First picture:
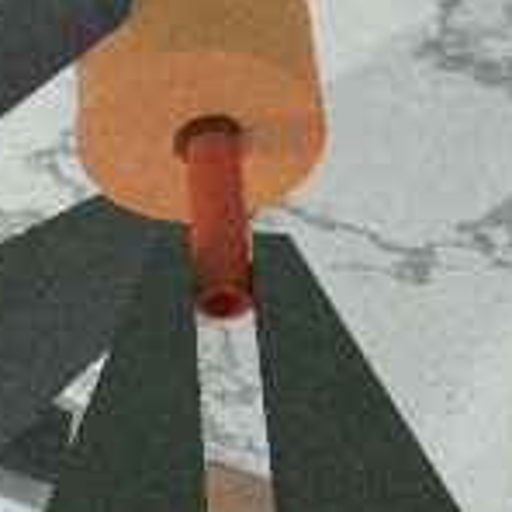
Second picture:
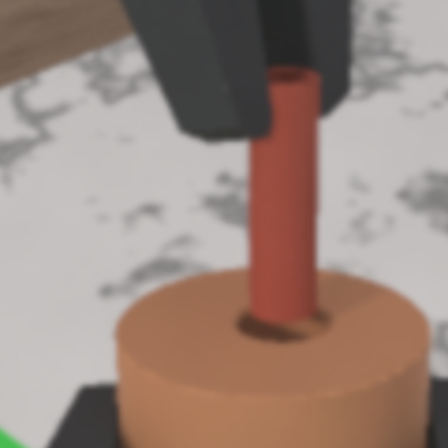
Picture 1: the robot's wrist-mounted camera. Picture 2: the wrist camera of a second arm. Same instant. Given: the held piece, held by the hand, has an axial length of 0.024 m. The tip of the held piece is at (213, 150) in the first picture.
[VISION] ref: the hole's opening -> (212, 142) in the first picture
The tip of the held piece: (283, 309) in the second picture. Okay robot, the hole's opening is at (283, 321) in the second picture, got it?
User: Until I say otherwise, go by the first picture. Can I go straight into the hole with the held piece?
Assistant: Yes. It's lined up and straight, so push it straight in.
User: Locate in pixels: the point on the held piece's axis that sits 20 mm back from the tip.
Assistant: (221, 278)
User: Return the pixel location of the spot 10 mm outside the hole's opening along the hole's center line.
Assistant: (216, 203)
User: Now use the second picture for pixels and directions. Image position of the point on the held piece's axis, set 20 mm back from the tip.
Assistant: (283, 114)
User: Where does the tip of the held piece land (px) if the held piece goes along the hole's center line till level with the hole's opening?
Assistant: (283, 321)
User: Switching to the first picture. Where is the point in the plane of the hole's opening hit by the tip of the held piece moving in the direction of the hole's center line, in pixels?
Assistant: (212, 142)
